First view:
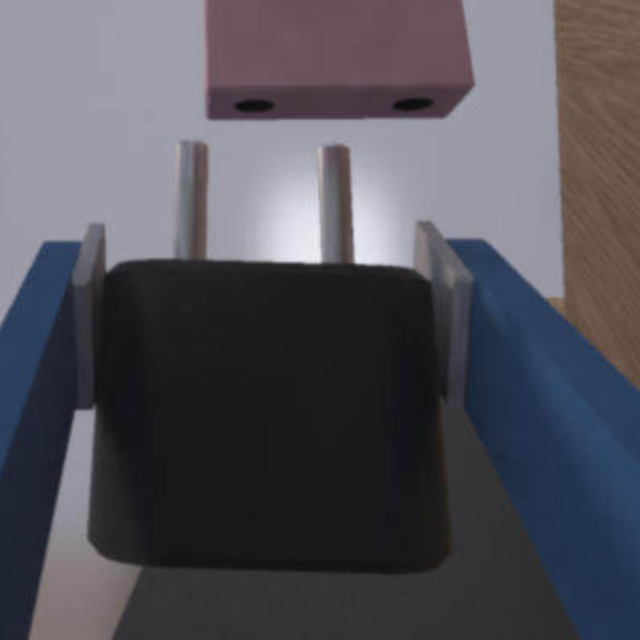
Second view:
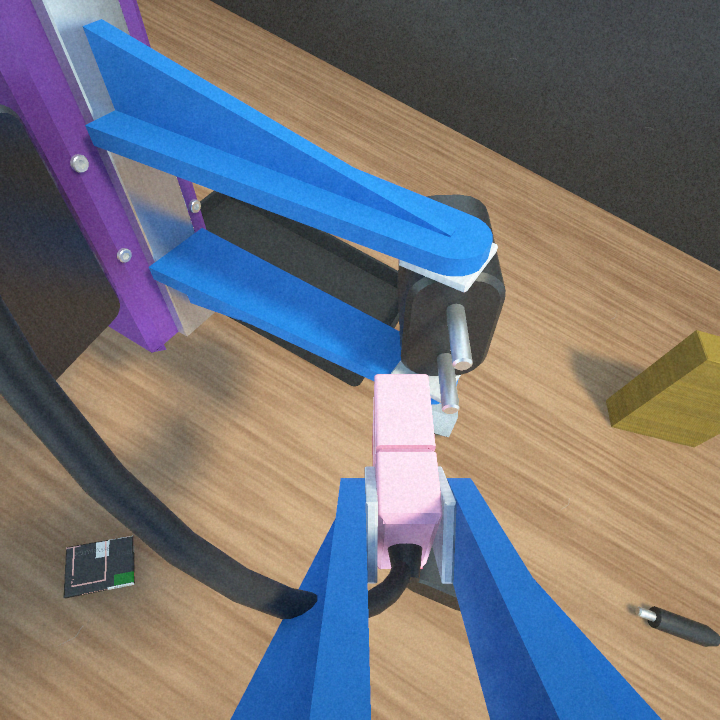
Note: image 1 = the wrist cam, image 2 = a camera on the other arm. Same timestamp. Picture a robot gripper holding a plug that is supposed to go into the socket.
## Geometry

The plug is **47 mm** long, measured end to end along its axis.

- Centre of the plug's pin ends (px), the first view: (262,144)
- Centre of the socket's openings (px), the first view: (333,105)
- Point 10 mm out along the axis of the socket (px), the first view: (340,187)
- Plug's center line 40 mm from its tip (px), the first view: (265,477)
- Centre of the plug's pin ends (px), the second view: (456,389)
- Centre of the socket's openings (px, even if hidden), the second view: (397,410)
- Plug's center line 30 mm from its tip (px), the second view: (444,295)
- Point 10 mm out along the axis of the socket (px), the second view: (395,377)
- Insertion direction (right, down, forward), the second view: [0.00, 0.79, -0.62]
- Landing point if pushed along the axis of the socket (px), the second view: (456,393)
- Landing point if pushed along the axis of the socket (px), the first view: (262,137)
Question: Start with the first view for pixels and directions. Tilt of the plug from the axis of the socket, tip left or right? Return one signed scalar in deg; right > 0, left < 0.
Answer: 2
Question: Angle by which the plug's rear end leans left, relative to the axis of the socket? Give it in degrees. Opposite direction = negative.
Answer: 2
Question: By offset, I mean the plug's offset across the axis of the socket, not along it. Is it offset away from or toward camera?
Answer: Away
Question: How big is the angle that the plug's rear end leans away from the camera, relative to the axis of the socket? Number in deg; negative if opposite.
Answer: 0
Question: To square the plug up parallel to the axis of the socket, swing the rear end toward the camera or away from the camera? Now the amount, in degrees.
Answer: 0°
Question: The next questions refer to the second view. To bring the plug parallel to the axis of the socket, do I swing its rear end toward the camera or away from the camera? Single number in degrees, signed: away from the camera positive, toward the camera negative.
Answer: 2
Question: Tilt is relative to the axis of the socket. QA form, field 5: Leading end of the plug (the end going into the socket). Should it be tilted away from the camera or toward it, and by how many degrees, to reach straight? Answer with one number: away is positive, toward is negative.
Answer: -2°
